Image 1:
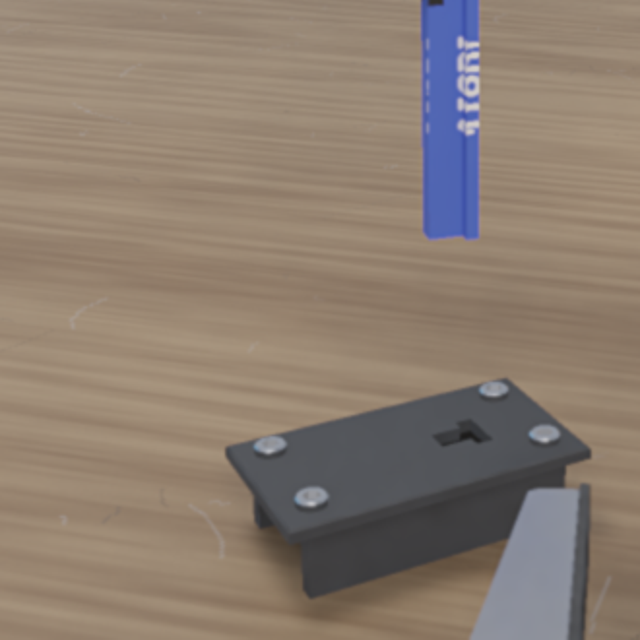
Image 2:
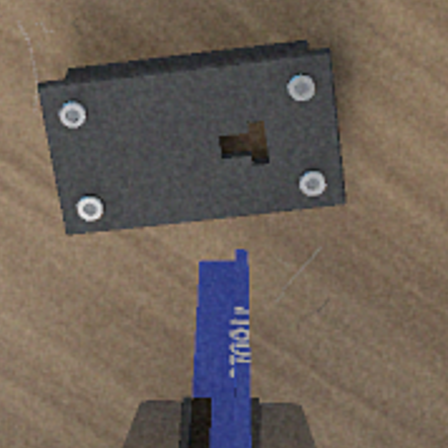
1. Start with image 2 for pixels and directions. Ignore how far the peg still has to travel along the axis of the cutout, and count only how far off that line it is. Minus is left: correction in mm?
3.0 mm
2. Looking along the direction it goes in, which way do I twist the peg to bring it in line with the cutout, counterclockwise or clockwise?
Twist it 8° counterclockwise.
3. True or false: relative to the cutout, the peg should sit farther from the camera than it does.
False
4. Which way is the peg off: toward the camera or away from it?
Away from the camera, 4.5 mm.
